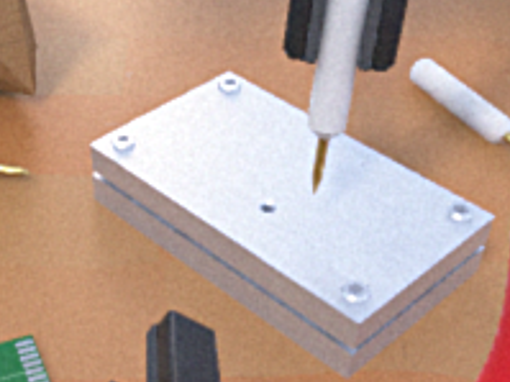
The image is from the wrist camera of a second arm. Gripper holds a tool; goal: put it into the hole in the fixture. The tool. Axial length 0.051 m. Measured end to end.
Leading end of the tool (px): (314, 194)
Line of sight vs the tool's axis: 67°
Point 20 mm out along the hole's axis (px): (275, 131)
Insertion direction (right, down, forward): [-0.01, 0.73, 0.68]
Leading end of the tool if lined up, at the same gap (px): (271, 170)

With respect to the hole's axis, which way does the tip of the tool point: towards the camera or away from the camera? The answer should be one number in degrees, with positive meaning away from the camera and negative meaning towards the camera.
-15

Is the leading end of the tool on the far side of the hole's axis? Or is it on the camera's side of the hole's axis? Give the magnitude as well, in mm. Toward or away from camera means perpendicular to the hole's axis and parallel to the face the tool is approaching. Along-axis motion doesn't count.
Camera's side, 6 mm
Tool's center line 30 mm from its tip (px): (338, 52)
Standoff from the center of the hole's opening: 10 mm
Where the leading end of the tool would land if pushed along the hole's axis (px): (308, 230)
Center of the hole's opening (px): (267, 206)
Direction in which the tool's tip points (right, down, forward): [-0.08, 0.87, 0.48]
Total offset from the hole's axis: 11 mm
